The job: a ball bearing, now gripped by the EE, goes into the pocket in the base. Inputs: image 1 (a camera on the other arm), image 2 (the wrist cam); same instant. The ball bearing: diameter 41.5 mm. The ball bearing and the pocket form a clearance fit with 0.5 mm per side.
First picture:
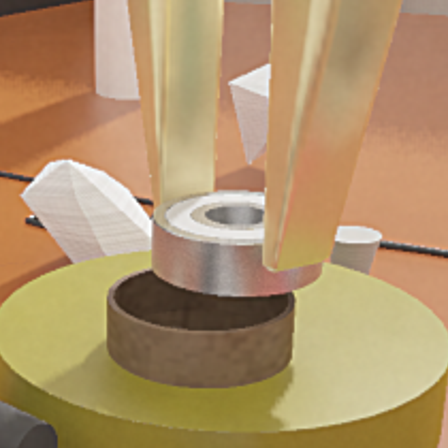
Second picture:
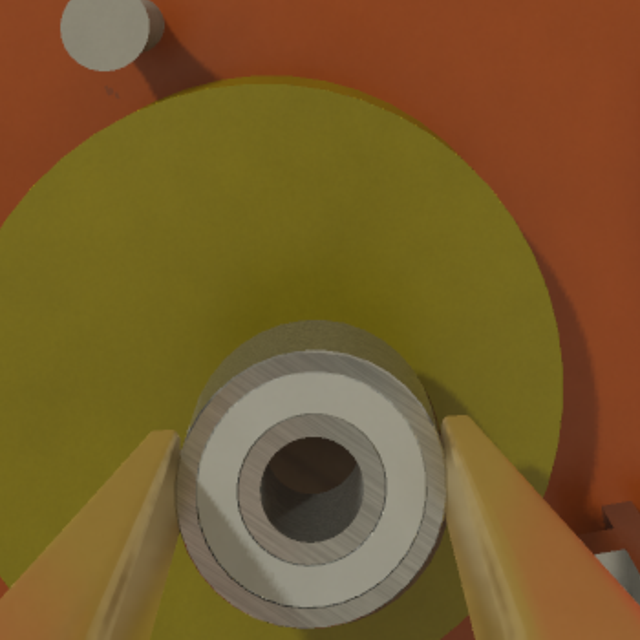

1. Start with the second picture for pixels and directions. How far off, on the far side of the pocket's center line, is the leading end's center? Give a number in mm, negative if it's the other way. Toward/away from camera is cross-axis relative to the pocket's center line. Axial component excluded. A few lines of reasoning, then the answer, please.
The second picture: leading end at (313,445), pocket at (320,492)
The first picture: leading end at (235,264), pocket at (199,295)
Let g be the gap along the axis, d the offset away from the second picture's camera, and s the offset to the right in the second picture
s ≈ -1.4 mm
In the second picture it looks -6.7 mm out along the axis: 0.48 g + 0.87 d + 0.01 s = -6.7
In the first picture it looks 8.1 mm out along the axis: 0.92 g - 0.2 d - 0.32 s = 8.1
Solving: g = 5.9 mm, d = -11.0 mm
Final answer: -11.0
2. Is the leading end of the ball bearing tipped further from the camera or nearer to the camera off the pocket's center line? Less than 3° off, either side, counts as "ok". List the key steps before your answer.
If it were straight, the ball bearing would be seen about 27° from end-on
It's seen about 27° from end-on
Its tail end leans 27 - 27 = 0°
Final answer: ok
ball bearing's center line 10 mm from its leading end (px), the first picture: (236,226)
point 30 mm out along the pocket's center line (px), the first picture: (203,179)
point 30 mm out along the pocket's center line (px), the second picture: (320,615)
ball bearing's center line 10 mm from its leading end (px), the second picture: (312,478)
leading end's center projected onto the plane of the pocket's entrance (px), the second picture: (313,428)
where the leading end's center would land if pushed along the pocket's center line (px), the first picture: (234,286)
